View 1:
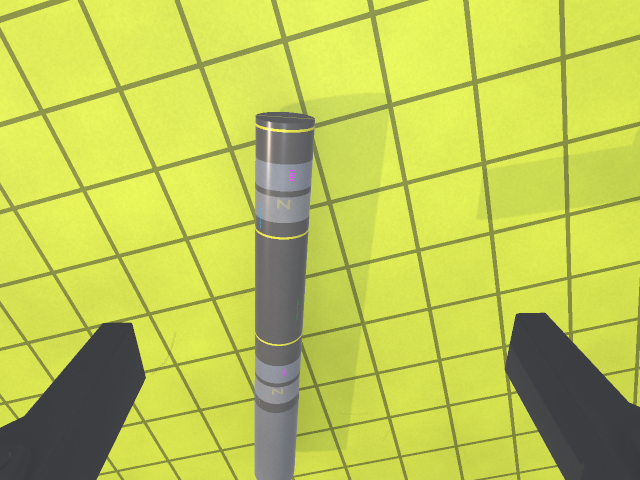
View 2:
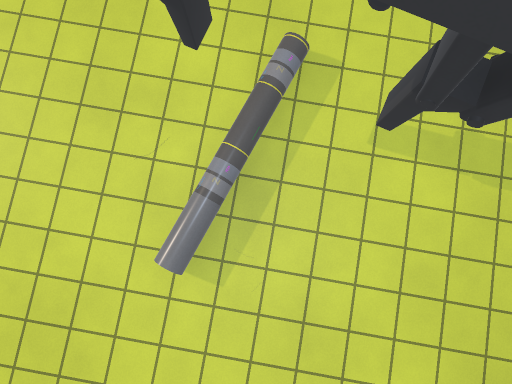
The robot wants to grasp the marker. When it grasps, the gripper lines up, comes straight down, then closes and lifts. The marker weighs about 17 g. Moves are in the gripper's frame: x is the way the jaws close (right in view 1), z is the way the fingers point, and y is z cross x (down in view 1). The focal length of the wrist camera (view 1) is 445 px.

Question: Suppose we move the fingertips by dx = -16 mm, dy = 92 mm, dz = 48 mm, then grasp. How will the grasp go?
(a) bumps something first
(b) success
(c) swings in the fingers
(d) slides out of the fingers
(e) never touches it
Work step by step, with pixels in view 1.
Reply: Open fingertips: (188, 453) and (385, 449)
Their height above the table: 6 mm
Way in: clear.
The fingers overlap it by 10 mm from their tips.
Width at the pads: 15 mm
Once gripped, the pads press on it head-on.
Weight: about 17 g
Center of mass: (278, 329), 62 mm horizontally from the middle of where it's gripped
The pads can hold that.
Answer: b

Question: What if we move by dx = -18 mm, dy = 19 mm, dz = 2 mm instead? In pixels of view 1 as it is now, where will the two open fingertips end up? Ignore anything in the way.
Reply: (84, 410) and (418, 403)

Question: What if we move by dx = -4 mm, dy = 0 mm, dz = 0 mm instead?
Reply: (122, 352) and (492, 343)

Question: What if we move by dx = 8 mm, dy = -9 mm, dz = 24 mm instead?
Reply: (199, 261) and (510, 253)

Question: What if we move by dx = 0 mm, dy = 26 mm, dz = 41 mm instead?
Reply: (201, 330) and (446, 324)

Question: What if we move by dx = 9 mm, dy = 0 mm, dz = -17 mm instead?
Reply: (157, 413) and (599, 403)
